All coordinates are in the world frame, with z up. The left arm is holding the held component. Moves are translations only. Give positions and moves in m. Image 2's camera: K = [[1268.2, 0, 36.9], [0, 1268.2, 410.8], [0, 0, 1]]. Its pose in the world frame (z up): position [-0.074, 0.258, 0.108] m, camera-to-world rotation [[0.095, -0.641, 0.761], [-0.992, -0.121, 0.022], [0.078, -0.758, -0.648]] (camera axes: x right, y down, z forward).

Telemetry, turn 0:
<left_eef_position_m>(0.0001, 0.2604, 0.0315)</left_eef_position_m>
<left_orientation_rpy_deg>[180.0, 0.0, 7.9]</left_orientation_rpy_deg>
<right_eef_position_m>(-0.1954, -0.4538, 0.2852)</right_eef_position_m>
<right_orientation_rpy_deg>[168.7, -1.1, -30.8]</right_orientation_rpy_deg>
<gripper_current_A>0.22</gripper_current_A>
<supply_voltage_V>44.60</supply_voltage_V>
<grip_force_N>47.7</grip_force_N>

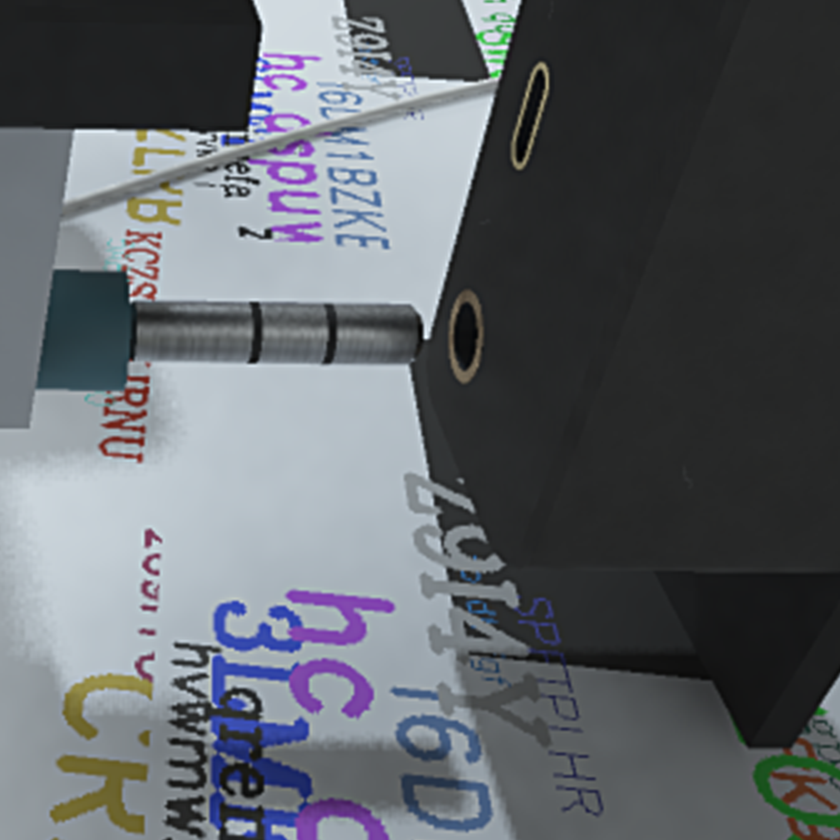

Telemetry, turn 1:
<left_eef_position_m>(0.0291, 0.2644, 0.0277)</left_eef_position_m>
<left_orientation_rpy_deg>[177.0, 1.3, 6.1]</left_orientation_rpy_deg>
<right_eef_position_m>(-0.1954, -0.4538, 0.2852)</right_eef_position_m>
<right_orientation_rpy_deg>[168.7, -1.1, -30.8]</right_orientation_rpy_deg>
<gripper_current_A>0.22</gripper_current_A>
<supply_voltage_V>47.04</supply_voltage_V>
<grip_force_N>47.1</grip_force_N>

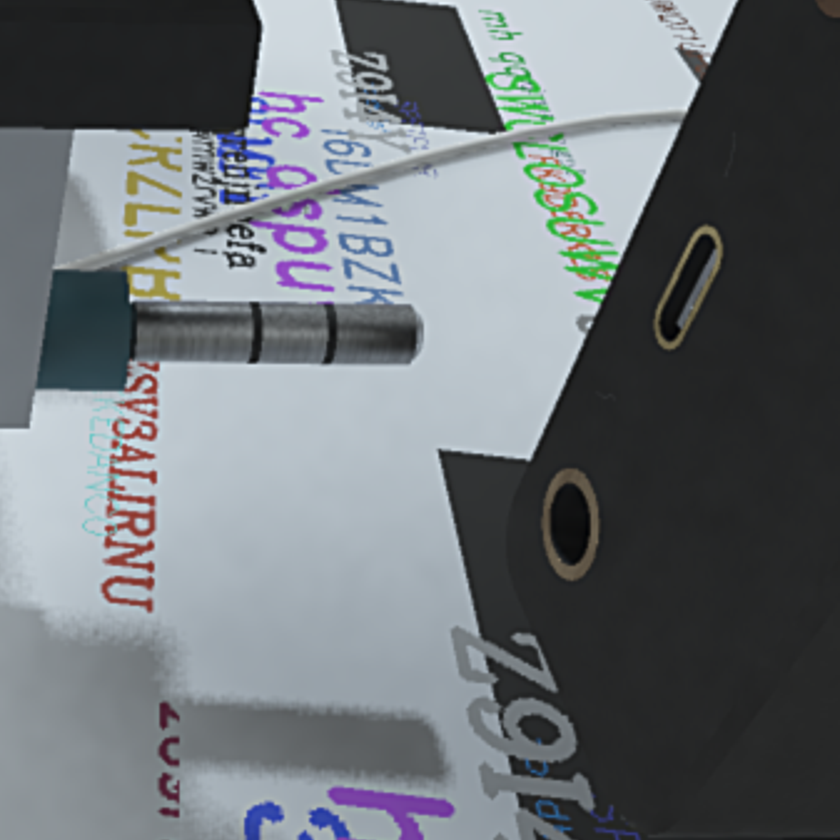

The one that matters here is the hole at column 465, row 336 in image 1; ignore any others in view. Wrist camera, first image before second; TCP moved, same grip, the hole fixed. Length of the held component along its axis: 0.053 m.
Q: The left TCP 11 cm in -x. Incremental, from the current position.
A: (-0.1100, 0.0000, 0.0000)
